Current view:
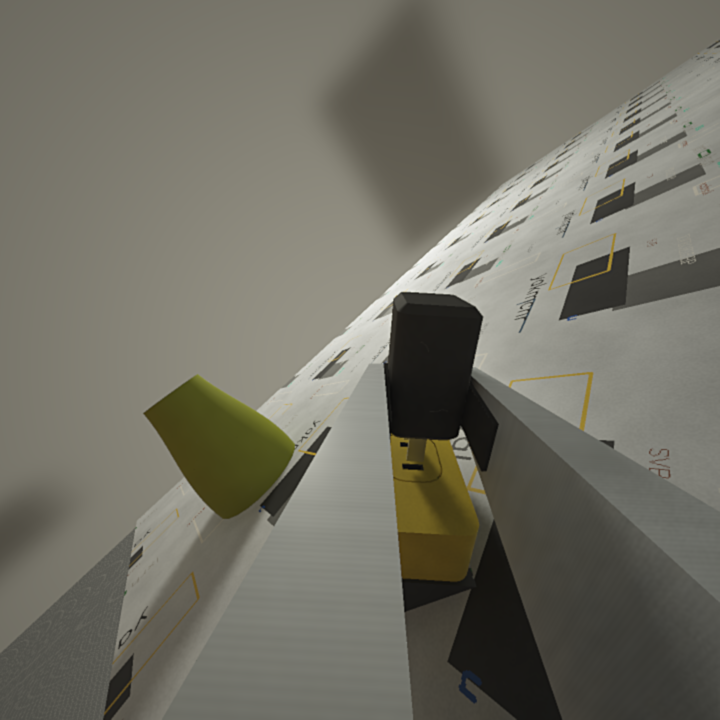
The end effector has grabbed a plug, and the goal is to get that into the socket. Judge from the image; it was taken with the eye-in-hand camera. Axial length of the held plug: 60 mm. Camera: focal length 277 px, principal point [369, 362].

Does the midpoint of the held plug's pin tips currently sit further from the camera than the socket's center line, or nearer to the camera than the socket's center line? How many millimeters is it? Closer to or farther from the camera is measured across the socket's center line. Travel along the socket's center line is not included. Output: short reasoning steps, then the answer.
Tip at [412, 449], socket at [411, 455]
Gap along the axis ≈ 1.9 mm
Pushed straight in, it lands at [412, 453]
Its miss has a component of 1.9 px further from the camera
Scale that way ≈ 1.68 px/mm
Offset = 1.9 / 1.68 = 1.1 mm
Answer: 1.1 mm further

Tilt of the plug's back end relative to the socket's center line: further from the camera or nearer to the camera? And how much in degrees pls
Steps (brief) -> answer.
Tip at [412, 449]
50 mm back along its center line: [429, 327]
If it were straight, that would be at [426, 327]
The difference has a component of 0.6 px further from the camera
At about 0.76 px/mm, that's 0.6 / 0.76 = 0.8 mm
Its back end leans asin(0.8 / 50) = 1° that way, so its tip points nearer to the camera
Answer: 1 degree further

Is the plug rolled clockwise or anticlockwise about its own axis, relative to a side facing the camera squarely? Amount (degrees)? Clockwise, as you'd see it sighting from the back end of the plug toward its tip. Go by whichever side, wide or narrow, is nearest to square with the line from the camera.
12 degrees anticlockwise

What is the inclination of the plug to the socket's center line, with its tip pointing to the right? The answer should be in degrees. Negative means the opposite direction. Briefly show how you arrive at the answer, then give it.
Tip at [412, 449]
50 mm back along its center line: [429, 327]
If it were straight, that would be at [426, 327]
The difference has a component of 3.0 px to the right
At about 3.08 px/mm, that's 3.0 / 3.08 = 1.0 mm
Its back end leans asin(1.0 / 50) = 1° that way, so its tip points to the left
Answer: -1

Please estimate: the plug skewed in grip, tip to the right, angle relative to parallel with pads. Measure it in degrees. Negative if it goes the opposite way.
-2

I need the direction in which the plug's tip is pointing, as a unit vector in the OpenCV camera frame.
[-0.06, 0.93, 0.37]

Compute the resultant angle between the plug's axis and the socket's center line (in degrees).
1
